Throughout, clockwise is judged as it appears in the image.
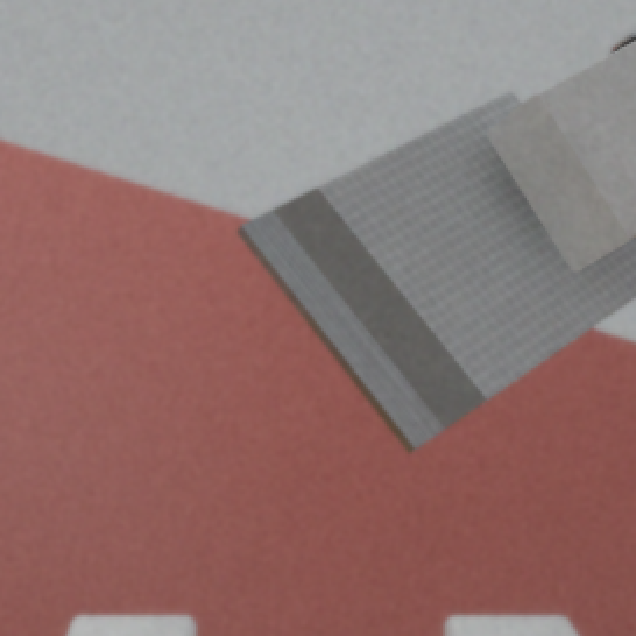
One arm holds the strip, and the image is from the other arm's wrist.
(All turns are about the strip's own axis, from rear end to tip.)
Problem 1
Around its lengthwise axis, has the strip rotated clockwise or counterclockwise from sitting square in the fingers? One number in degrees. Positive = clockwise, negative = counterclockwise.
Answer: -10
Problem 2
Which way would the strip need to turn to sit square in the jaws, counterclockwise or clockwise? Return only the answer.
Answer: clockwise
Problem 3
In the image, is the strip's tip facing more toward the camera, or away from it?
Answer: toward
